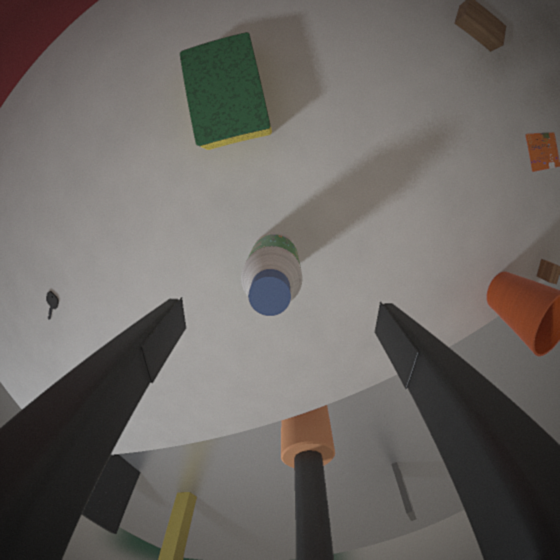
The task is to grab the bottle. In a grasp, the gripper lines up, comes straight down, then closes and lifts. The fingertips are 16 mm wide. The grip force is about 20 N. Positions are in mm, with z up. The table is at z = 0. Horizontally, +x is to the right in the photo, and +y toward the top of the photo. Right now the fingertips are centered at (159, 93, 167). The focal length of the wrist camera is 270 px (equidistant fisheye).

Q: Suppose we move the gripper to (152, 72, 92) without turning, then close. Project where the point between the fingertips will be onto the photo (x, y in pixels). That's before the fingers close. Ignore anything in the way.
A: (272, 294)

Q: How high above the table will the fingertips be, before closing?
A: 92 mm

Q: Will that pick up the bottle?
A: Yes.
